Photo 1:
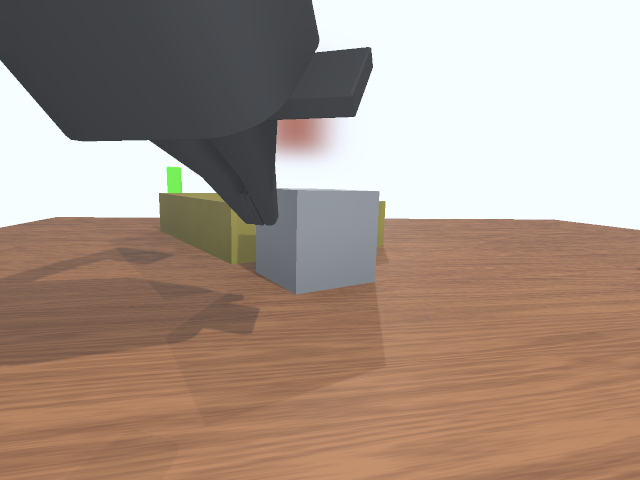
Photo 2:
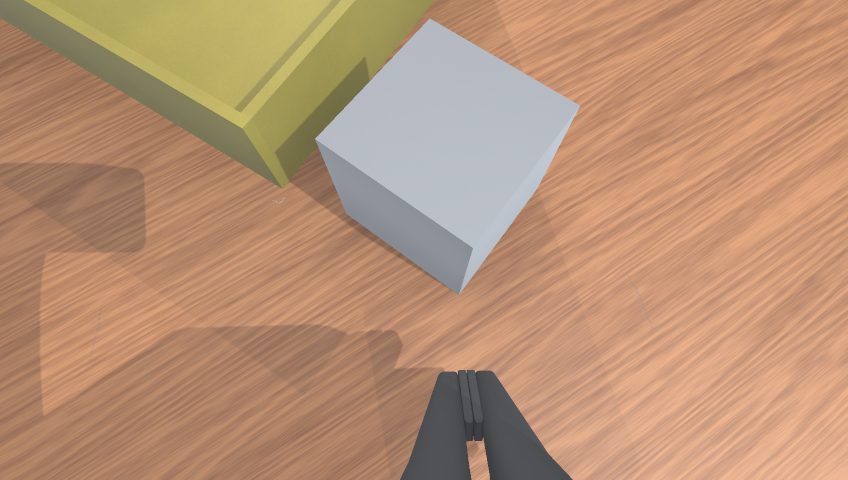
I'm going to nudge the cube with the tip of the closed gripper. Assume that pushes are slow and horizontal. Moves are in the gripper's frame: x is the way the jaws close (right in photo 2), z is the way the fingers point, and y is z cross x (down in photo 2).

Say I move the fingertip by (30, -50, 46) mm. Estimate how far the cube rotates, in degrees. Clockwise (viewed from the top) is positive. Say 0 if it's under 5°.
-11
